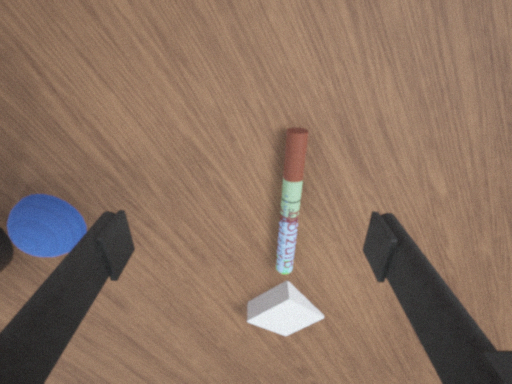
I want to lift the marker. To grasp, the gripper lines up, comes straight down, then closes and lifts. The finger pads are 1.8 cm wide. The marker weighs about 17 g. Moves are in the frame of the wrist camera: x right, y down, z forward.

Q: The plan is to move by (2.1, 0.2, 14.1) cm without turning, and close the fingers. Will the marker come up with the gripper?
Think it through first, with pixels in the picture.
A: Open fingertips: (226, 210) and (326, 210)
Their height above the table: 0.8 cm
Way in: clear.
The fingers overlap it by 0.8 cm from their tips.
Width at the pads: 1.5 cm
Once gripped, the pads press on it about 5° from head-on.
Weight: about 17 g
Center of mass: (290, 208), 0.2 cm horizontally from the middle of where it's gripped
The pads can hold that.
Answer: Yes

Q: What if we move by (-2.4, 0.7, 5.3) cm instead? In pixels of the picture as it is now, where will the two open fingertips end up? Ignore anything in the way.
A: (130, 229) and (287, 229)

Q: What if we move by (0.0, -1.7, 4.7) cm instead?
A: (169, 187) and (332, 188)
